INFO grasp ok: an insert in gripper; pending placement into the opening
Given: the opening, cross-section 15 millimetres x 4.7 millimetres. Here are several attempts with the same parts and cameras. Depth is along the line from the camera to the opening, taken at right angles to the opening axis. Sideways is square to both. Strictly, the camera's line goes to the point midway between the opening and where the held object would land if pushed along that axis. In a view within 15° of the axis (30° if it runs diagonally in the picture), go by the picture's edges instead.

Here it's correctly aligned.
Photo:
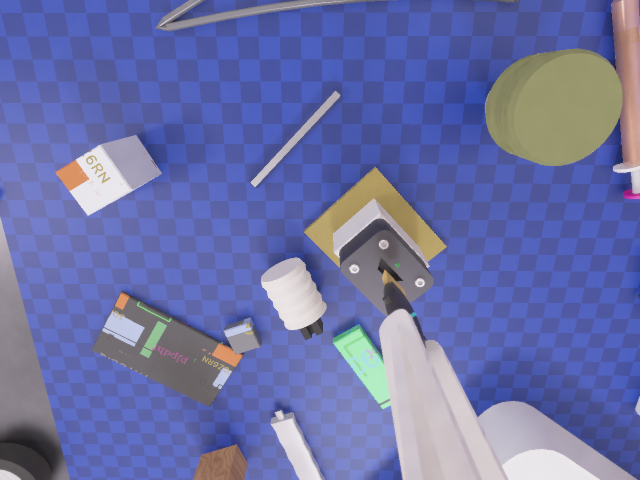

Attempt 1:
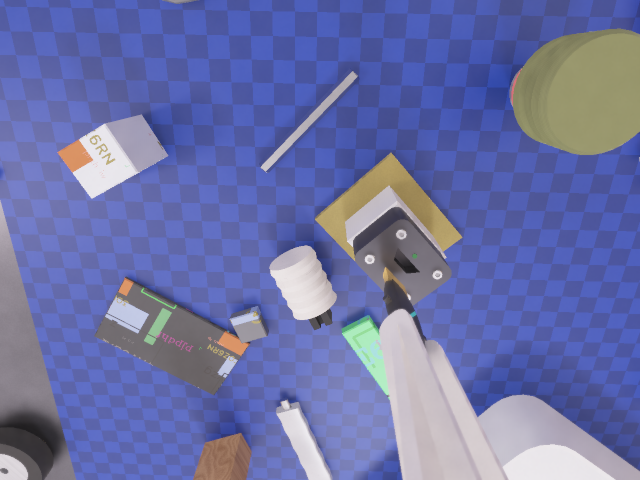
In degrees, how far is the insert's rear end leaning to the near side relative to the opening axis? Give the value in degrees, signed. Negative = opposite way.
0.0
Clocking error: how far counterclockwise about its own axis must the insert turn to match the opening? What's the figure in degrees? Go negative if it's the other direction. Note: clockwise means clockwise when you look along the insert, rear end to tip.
-1.0
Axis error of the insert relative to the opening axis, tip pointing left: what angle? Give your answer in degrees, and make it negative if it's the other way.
0.0
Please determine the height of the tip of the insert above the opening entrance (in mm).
4

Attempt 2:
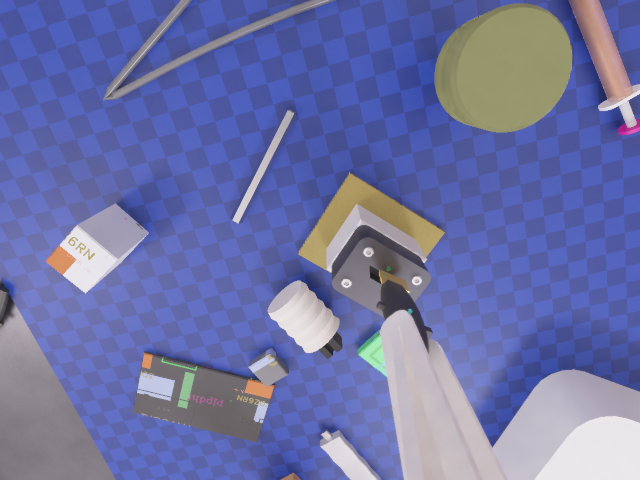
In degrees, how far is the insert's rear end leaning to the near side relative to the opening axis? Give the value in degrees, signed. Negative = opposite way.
-2.7
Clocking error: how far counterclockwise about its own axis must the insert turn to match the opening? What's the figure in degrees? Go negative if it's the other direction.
-7.2
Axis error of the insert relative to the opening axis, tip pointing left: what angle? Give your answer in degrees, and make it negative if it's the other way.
-0.1
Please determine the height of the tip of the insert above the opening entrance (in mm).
3

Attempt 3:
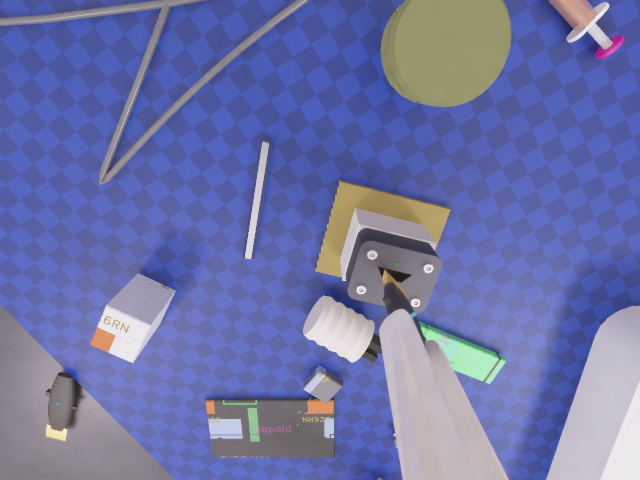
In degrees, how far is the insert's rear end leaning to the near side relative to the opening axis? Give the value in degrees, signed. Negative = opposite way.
0.2
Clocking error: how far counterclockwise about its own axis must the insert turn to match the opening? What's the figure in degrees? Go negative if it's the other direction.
32.7
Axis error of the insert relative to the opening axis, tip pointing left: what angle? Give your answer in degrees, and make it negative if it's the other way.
-0.1
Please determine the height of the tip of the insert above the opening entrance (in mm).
4
